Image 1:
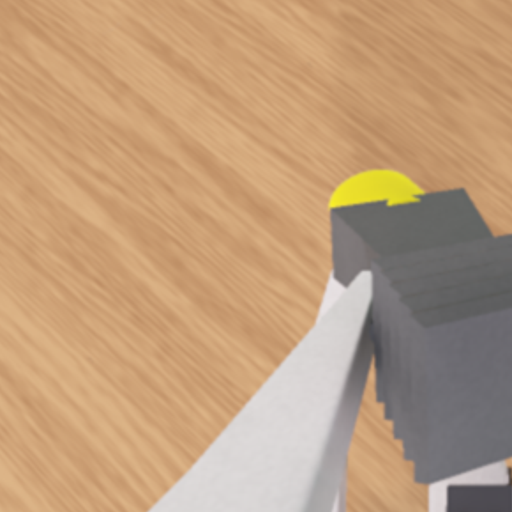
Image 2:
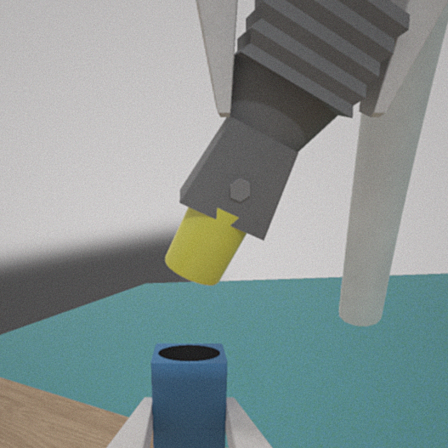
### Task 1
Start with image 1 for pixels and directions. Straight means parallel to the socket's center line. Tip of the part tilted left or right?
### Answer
Left
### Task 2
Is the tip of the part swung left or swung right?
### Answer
It's swung left.
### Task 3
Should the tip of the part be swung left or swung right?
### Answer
It should be swung right.
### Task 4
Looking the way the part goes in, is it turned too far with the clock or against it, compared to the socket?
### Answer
Against it
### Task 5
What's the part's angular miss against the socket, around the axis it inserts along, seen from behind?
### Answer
5 degrees counterclockwise
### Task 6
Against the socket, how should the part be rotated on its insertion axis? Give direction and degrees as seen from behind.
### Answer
Clockwise 5°
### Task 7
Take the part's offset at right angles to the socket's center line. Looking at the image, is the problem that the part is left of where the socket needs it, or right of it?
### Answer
It's right of it.
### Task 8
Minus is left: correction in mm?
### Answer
-0.9 mm
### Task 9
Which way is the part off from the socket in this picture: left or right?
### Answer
right
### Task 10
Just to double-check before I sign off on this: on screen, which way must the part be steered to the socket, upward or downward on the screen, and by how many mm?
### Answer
Downward, 8.1 mm
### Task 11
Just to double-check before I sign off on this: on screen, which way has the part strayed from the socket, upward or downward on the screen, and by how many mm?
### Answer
Upward, 8.1 mm
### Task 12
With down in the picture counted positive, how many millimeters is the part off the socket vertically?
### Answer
-8.1 mm
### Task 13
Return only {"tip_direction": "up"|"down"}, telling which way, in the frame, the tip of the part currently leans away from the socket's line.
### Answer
{"tip_direction": "up"}
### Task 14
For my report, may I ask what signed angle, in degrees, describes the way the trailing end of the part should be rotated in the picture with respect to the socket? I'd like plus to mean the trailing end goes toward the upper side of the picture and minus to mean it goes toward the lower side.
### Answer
+18°
